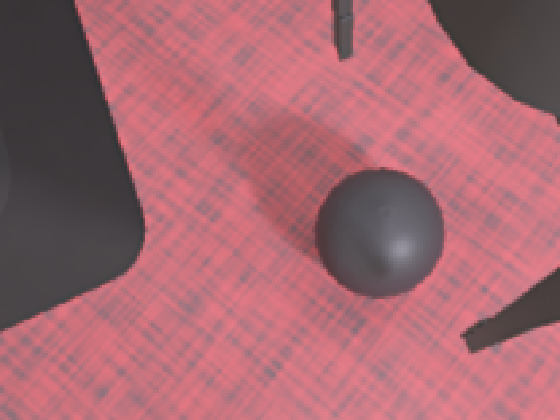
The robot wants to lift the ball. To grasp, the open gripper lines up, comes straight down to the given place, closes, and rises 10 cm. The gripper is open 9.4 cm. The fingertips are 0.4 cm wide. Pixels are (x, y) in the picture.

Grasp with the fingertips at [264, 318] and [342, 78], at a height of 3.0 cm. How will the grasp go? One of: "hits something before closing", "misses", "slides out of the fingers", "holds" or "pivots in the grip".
misses
